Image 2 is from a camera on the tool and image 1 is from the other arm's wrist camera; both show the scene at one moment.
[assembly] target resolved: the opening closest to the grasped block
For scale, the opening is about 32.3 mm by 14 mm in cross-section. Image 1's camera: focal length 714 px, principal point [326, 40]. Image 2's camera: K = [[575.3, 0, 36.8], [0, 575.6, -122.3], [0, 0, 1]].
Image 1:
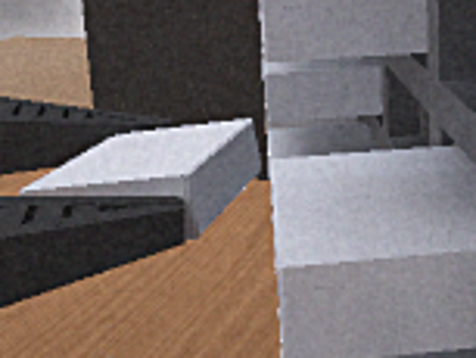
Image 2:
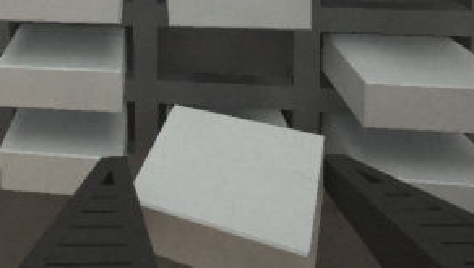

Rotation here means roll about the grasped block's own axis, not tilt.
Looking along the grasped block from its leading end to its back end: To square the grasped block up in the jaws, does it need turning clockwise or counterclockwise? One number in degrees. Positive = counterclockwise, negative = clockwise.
+5.3

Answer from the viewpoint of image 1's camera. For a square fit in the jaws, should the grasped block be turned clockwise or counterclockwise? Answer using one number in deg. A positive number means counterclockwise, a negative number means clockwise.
+5.3
